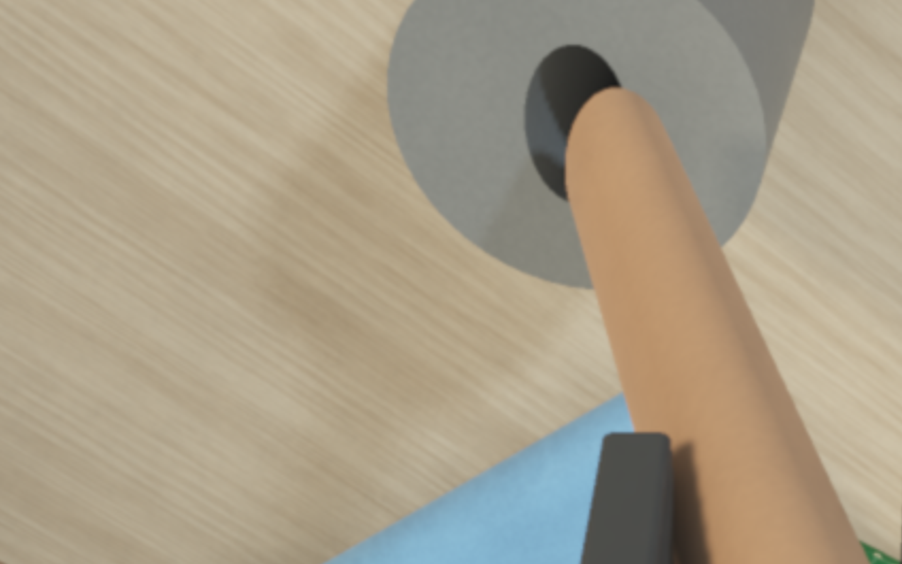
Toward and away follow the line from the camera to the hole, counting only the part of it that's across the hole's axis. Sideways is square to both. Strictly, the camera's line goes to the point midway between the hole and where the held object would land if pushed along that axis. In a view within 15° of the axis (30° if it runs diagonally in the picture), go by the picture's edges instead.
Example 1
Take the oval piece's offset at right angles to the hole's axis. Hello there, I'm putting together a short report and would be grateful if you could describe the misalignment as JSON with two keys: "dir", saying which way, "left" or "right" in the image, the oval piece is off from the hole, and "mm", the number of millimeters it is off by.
{"dir": "right", "mm": 6}
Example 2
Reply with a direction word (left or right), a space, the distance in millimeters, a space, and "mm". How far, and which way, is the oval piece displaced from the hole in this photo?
right 6 mm
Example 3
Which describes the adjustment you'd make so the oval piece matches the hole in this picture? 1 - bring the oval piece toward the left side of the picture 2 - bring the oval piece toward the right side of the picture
1
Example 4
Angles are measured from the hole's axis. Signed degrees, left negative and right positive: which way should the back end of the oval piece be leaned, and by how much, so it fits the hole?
-16°
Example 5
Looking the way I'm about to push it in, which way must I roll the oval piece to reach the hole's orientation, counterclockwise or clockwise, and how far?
Clockwise, 7°.
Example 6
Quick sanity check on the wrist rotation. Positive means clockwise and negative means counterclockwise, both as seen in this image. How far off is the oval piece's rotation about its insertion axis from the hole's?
-7°
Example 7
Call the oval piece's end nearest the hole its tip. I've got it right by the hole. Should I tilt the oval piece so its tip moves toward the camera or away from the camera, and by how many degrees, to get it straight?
Tip toward the camera, 17°
